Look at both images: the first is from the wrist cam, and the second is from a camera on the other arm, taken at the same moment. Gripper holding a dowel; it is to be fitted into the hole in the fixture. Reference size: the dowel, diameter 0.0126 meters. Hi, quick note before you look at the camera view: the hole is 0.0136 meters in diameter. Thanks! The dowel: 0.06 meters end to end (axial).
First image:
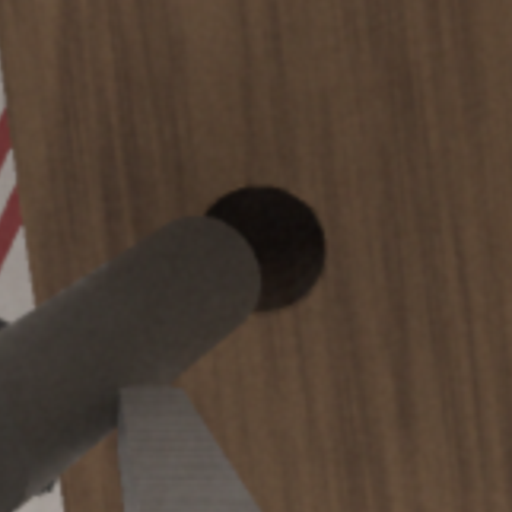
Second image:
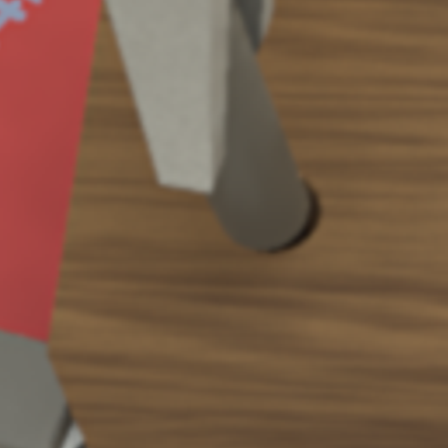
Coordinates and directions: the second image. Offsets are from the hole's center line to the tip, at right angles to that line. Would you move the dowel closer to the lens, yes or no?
No

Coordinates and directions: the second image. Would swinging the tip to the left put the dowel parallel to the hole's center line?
yes

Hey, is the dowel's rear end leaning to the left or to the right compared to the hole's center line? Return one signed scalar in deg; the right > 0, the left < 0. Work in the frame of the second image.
-5.9

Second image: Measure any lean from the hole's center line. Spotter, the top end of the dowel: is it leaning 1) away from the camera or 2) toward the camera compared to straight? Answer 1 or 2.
2

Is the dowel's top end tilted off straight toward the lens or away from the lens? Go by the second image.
Toward the lens, 12.3 degrees.

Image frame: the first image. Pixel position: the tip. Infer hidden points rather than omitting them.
(199, 277)

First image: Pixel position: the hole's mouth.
(260, 249)

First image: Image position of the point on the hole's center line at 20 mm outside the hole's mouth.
(247, 304)

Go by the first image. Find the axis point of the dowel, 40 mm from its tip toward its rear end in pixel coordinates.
(50, 386)

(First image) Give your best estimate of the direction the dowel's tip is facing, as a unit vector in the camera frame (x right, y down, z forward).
[0.40, -0.20, 0.90]

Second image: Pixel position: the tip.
(262, 206)

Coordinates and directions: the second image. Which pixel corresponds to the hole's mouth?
(273, 210)

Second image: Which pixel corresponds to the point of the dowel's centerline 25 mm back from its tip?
(230, 136)

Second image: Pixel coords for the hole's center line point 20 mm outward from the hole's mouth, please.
(261, 128)

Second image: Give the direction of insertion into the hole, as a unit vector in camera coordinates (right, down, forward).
[0.01, 0.43, 0.90]

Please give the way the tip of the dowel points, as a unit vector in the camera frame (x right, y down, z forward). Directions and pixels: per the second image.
[0.07, 0.21, 0.97]

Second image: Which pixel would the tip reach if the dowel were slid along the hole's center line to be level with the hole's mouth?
(268, 243)

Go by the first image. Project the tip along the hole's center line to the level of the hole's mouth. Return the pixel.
(207, 252)
